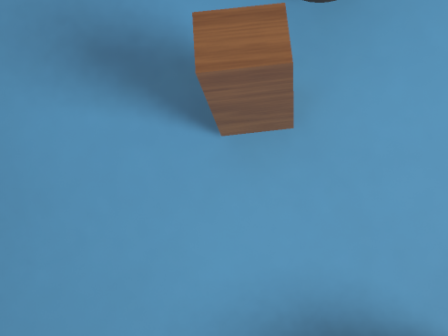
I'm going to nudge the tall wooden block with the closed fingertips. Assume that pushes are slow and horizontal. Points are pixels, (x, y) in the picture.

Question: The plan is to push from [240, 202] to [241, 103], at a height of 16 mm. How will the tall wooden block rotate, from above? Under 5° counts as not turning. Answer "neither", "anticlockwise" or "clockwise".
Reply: clockwise
